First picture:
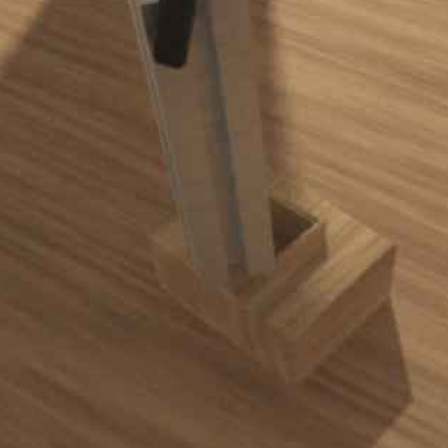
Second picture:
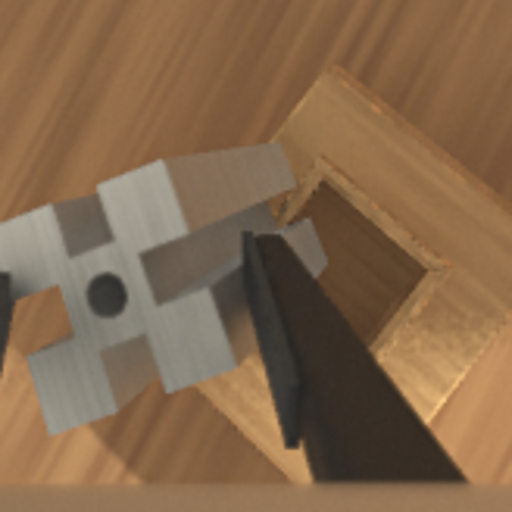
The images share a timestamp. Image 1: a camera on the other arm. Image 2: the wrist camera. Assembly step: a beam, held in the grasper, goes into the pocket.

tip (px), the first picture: [229, 252]
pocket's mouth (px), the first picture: [262, 223]
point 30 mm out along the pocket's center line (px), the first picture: [257, 142]
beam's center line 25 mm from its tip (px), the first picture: [217, 185]
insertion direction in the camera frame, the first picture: [-0.07, 0.65, 0.76]
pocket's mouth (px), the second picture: [334, 276]
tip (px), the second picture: [247, 223]
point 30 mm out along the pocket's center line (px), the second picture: [311, 315]
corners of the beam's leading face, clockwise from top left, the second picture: [171, 184], [279, 141], [328, 263], [215, 306]
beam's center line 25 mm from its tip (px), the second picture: [217, 238]
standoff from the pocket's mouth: 2.2 mm
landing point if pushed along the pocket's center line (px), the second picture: [250, 221]
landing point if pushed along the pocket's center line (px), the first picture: [229, 258]
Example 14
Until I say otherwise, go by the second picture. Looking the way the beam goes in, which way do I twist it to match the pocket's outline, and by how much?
Counterclockwise, 29°
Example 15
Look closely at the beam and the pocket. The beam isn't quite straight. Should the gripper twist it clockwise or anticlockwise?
anticlockwise
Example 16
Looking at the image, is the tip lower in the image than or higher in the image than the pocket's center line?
higher
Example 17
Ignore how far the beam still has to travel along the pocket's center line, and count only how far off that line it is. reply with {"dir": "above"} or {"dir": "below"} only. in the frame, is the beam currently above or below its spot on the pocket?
{"dir": "above"}
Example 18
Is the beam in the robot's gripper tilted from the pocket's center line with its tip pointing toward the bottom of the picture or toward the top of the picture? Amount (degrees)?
3° down
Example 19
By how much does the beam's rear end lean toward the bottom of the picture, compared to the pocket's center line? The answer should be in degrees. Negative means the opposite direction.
-3
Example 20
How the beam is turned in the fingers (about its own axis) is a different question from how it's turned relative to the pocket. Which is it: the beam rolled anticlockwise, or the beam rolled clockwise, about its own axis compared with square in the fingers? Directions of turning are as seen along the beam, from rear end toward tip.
anticlockwise
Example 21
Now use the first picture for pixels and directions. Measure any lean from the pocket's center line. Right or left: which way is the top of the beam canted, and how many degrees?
Left, 2 degrees
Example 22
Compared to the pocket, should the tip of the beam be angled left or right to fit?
Left.
